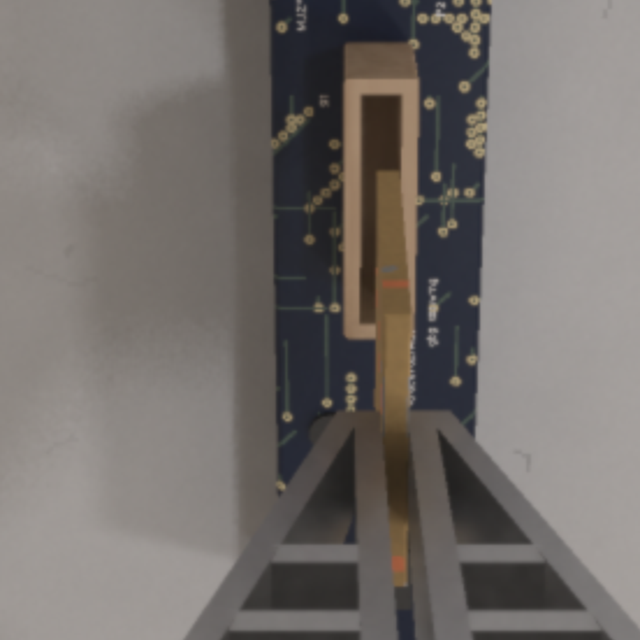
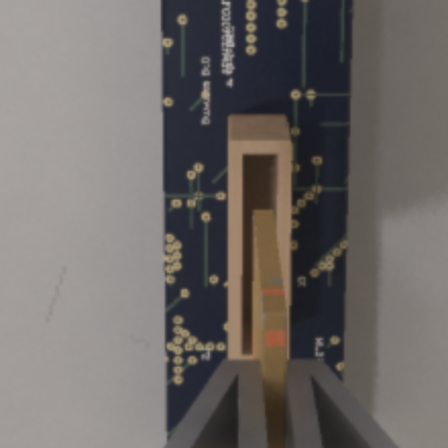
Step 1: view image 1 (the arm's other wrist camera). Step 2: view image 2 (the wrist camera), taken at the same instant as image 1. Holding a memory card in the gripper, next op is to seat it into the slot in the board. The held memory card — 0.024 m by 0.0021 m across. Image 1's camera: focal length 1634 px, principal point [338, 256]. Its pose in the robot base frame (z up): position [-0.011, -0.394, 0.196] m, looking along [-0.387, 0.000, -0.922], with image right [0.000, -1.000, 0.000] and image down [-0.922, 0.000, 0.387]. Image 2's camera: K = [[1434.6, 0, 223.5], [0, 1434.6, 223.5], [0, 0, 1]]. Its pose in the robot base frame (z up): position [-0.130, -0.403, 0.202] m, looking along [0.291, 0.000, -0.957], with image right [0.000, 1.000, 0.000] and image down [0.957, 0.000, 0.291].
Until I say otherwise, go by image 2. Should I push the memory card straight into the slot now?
Yes. It's lined up and straight, so guide it straight in.
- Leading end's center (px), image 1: [387, 289]
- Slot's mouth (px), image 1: [380, 212]
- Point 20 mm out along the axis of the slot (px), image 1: [385, 289]
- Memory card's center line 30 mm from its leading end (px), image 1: [394, 443]
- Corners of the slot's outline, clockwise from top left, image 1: [360, 94], [402, 94], [398, 324], [359, 324]
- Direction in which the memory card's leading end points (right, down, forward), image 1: [0.01, -0.38, 0.92]
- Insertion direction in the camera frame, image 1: [0.00, -0.39, 0.92]
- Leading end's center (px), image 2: [262, 313]
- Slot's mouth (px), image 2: [259, 256]
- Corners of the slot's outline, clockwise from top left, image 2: [242, 153], [277, 153], [275, 355], [241, 355]
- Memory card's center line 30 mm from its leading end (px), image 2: [273, 430]
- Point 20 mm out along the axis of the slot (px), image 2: [263, 313]
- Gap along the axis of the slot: 20 mm
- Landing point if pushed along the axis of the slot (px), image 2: [258, 256]
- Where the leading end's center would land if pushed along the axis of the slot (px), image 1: [381, 212]

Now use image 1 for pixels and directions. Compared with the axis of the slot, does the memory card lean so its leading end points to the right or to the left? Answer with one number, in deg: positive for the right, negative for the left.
0
